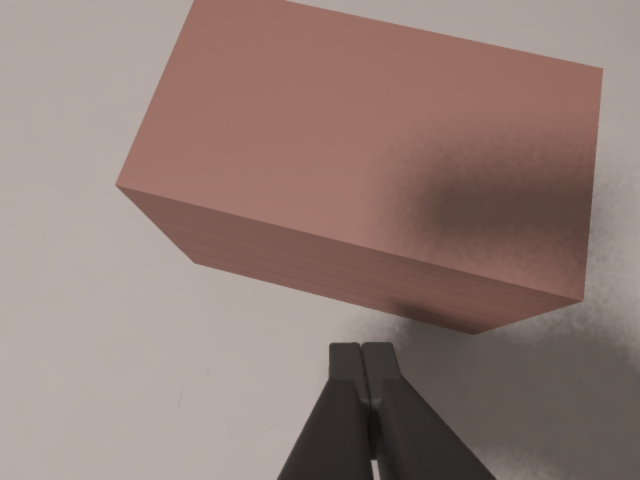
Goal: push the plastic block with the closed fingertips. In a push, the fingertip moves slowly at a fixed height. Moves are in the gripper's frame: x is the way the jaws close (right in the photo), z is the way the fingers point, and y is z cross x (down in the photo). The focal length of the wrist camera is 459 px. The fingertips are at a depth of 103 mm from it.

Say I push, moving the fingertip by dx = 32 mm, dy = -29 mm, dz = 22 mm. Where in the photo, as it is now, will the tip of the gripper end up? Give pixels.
(482, 216)

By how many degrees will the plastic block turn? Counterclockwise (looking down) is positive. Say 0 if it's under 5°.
21
